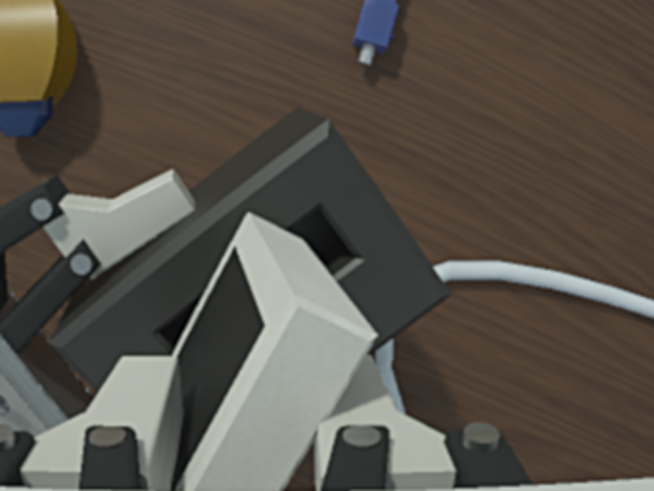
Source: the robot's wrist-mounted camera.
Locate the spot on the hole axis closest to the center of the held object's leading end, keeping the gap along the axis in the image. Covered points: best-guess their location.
(257, 299)
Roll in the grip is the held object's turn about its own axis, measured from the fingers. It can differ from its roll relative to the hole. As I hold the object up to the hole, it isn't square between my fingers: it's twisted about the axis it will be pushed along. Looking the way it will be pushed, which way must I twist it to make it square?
Counterclockwise
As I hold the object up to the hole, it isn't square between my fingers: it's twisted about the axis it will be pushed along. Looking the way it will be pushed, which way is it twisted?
Clockwise
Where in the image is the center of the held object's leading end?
(227, 313)
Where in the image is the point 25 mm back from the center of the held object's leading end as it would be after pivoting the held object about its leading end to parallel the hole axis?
(233, 361)
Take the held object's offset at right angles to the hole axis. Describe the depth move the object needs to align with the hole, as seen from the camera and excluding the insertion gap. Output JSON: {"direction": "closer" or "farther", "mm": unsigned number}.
{"direction": "closer", "mm": 1.7}
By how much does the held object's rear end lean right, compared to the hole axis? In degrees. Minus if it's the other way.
2.0
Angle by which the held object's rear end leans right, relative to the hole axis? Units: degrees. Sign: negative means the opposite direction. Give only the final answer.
2.0
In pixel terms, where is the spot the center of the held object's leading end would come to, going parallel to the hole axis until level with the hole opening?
(226, 310)
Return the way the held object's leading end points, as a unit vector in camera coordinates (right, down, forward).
[-0.15, -0.36, 0.92]
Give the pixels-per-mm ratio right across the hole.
4.8
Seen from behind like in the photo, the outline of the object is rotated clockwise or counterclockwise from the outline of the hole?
counterclockwise
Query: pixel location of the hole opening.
(257, 296)
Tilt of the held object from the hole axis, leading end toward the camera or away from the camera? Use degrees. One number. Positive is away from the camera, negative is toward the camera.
0.8
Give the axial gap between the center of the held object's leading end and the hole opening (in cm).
0.20 cm
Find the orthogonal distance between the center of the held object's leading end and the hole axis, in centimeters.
0.70 cm
